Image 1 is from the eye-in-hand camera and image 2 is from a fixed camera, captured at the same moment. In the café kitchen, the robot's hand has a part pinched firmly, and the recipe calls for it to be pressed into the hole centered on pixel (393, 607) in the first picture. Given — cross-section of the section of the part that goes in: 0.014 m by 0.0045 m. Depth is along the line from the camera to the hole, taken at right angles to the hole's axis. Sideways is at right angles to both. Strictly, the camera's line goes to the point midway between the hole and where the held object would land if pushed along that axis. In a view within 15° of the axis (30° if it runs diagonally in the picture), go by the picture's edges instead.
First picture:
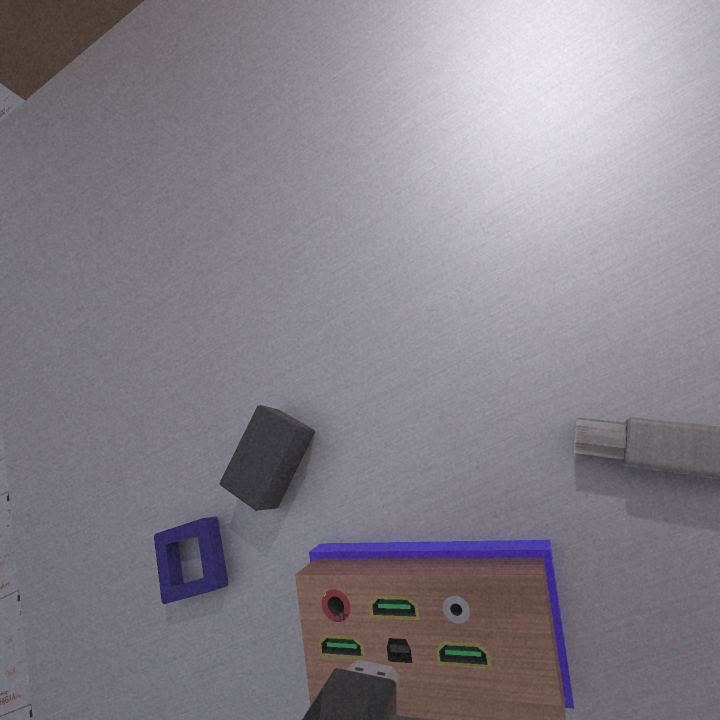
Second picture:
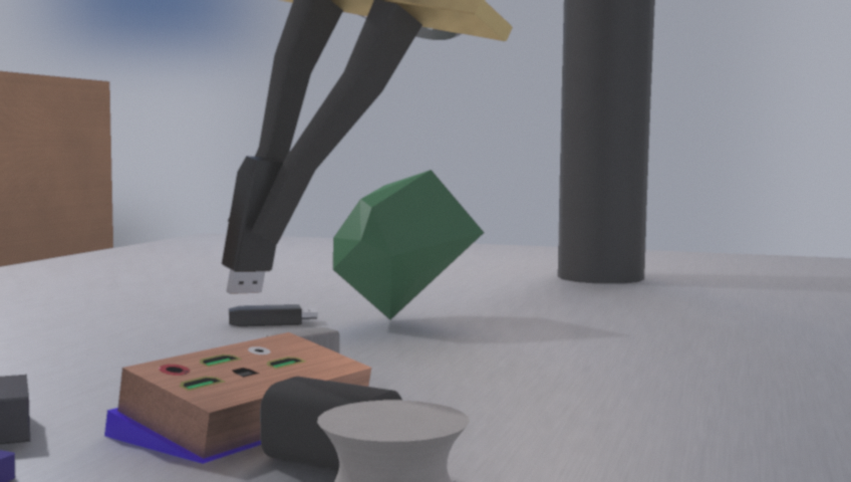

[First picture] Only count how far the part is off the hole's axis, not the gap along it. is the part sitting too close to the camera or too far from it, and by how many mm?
too far from the camera, 2 mm
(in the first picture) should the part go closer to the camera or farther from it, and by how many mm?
closer to the camera, 2 mm
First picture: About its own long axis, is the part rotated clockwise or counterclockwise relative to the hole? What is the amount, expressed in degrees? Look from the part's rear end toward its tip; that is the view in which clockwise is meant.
Clockwise, 8°
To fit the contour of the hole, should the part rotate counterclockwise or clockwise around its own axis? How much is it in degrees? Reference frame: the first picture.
Counterclockwise, 8°
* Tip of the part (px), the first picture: (374, 670)
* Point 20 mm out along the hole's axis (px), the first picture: (372, 638)
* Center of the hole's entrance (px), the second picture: (218, 359)
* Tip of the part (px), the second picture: (242, 291)
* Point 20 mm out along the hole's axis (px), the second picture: (225, 308)
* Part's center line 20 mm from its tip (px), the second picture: (251, 239)
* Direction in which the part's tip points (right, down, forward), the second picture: [-0.20, 0.96, 0.19]
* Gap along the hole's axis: 28 mm
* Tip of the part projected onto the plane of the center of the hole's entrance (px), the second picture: (232, 362)
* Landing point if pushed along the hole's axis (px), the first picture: (402, 623)
